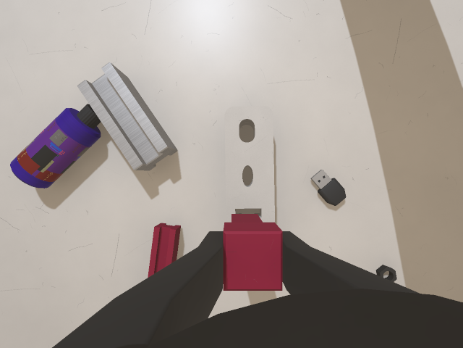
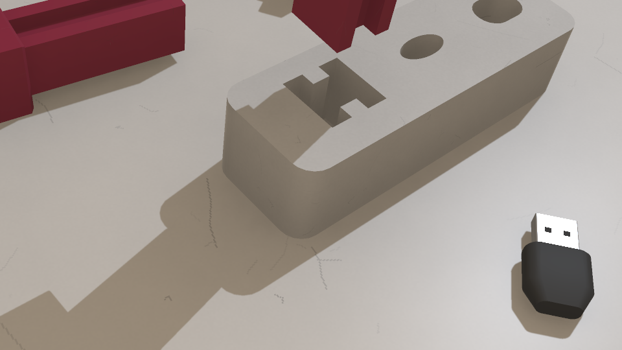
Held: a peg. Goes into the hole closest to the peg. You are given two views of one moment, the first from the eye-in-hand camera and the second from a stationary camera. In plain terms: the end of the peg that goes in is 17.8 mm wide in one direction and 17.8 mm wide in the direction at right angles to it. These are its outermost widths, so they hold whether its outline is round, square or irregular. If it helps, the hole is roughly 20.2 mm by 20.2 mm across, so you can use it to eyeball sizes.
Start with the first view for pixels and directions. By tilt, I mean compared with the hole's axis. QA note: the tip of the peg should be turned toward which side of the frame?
Right
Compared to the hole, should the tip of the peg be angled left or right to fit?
Right.
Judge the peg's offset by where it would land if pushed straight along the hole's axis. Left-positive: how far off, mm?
3.2 mm
